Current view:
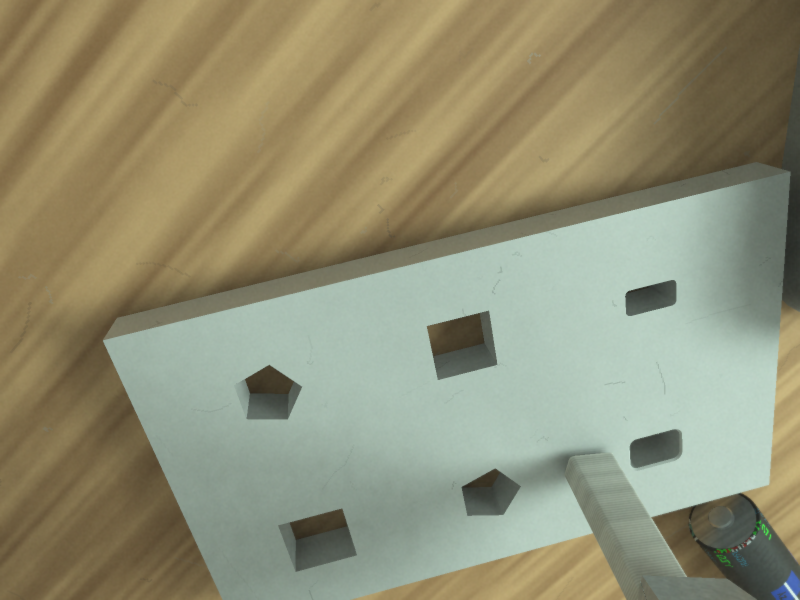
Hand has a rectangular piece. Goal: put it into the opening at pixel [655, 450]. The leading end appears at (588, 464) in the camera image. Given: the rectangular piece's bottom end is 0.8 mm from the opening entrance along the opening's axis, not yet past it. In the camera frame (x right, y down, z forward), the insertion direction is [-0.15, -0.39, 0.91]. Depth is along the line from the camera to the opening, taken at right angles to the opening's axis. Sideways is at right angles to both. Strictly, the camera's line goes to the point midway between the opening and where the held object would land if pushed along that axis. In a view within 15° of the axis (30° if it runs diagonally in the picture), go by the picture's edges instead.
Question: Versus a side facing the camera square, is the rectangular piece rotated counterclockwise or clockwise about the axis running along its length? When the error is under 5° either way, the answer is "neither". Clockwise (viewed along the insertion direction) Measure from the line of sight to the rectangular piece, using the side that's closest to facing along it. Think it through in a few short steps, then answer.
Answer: Across its leading end, its midline runs from (566, 466) to (609, 462)
Square to the camera, that would run from (567, 474) to (609, 454)
So it's rolled about 32° clockwise
Answer: clockwise

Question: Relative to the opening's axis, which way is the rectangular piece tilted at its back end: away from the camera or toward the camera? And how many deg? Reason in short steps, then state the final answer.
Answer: Leading end at (588, 464)
20 mm back along its center line: (642, 562)
If it were straight, that would be at (643, 546)
The difference has a component of 14.4 px away from the camera
At about 4.43 px/mm, that's 14.4 / 4.43 = 3.3 mm
Its back end leans asin(3.3 / 20) = 9° that way, so its leading end points toward the camera
Answer: 9° away

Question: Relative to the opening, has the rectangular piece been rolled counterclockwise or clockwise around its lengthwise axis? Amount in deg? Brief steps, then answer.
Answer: Across its leading end, its midline runs from (566, 466) to (609, 462)
Matched to the opening, that would run from (566, 470) to (610, 458)
So it's rolled about 13° clockwise
Answer: 13° clockwise

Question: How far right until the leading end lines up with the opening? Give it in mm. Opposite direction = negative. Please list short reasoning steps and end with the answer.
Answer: Leading end at (588, 464), opening at (655, 450)
Gap along the axis ≈ 0.8 mm
Pushed straight in, it lands at (586, 462)
Its miss has a component of 62.2 px left
Scale that way ≈ 5.43 px/mm
Offset = 62.2 / 5.43 = 11.5 mm
Answer: 11.5

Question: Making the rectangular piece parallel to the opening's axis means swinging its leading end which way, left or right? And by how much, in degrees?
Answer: 5° left

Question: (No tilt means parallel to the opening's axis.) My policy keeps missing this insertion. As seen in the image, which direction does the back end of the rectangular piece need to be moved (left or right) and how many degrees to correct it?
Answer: Right, 5 degrees
